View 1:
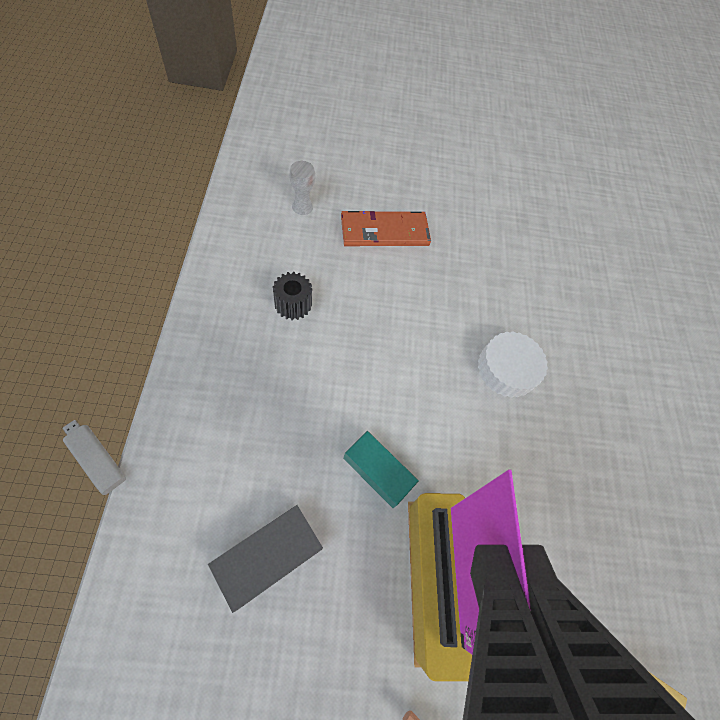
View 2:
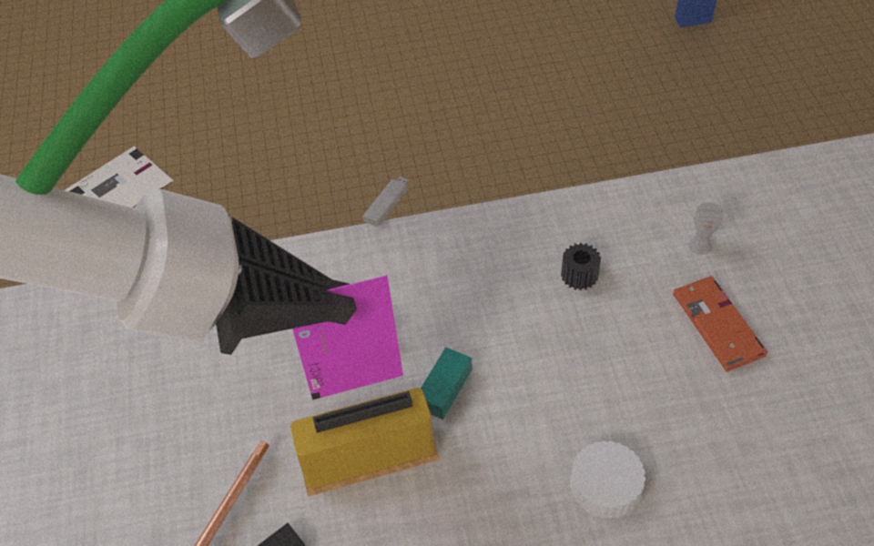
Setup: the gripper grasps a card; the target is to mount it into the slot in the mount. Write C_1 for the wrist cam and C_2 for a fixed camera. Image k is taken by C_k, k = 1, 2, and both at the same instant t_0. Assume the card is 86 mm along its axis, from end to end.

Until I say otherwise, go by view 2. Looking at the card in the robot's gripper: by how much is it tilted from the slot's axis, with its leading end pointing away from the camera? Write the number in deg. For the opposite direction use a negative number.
0
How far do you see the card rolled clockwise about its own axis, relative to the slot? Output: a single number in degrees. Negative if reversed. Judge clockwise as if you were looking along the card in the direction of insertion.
0
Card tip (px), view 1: (456, 573)
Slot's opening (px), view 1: (445, 573)
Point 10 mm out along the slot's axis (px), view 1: (449, 573)
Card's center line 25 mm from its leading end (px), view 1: (470, 573)
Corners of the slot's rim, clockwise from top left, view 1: (438, 511), (444, 511), (453, 642), (447, 642)
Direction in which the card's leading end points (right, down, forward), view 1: [-0.01, 0.43, 0.90]
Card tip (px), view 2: (358, 387)
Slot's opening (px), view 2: (362, 407)
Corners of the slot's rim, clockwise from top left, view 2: (315, 418), (407, 393), (408, 397), (316, 422)
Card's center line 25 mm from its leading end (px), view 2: (352, 361)
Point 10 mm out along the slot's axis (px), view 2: (360, 398)
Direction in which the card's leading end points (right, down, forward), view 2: [0.07, 0.68, 0.73]
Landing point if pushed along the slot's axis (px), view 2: (362, 408)
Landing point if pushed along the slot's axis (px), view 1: (447, 573)
